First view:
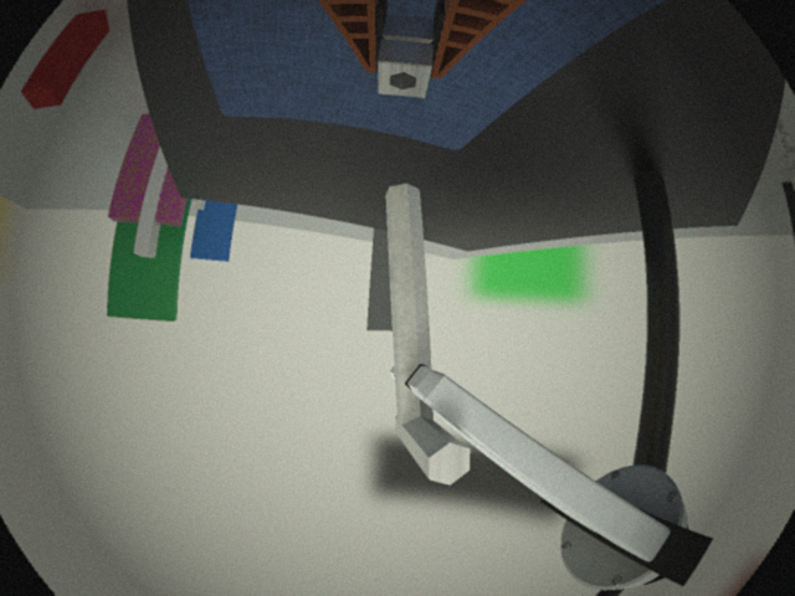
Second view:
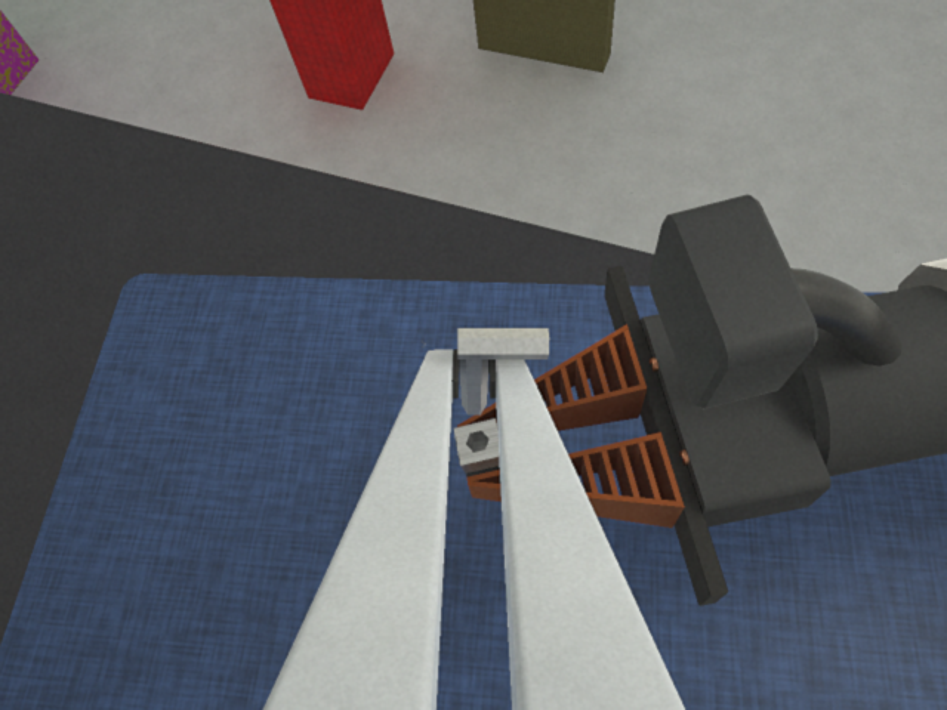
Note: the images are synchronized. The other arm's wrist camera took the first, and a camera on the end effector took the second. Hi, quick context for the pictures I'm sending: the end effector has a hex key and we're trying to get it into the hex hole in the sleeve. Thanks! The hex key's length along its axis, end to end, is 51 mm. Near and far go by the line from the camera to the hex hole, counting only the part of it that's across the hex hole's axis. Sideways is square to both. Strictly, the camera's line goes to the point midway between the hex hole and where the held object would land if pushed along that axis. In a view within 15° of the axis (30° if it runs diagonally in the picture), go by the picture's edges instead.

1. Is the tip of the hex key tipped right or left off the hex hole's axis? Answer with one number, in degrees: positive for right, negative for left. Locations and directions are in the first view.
-7
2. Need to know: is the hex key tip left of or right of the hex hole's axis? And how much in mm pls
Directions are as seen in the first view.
Right, 2.1 mm
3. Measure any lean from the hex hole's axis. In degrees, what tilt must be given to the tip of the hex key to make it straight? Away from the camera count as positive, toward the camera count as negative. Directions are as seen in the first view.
-10°
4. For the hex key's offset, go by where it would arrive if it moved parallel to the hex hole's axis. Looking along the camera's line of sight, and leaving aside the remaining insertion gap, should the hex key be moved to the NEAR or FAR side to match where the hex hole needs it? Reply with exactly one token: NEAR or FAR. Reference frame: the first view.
FAR
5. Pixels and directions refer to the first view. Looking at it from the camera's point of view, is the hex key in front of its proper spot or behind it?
front
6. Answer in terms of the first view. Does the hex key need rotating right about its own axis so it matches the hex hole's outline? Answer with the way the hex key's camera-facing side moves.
No
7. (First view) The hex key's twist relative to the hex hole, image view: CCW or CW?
CW
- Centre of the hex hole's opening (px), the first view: (402, 81)
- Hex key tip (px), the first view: (402, 190)
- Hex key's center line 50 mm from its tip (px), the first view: (415, 441)
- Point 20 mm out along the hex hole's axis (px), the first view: (396, 143)
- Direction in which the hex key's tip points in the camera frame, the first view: [-0.05, -0.99, 0.09]
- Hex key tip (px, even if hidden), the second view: (474, 404)
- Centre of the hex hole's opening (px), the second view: (477, 441)
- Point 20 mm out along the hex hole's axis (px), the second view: (465, 419)
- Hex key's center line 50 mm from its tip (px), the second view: (474, 339)
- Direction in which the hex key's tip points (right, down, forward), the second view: [0.00, 0.36, 0.93]
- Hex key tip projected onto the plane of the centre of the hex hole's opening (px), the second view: (494, 443)
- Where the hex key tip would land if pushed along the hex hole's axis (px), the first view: (412, 69)
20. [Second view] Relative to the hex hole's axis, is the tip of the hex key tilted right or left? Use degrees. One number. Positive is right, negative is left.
-7
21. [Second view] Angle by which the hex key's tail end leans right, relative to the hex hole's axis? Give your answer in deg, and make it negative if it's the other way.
+7
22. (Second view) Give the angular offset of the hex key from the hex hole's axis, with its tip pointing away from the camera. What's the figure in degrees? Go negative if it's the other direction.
+10
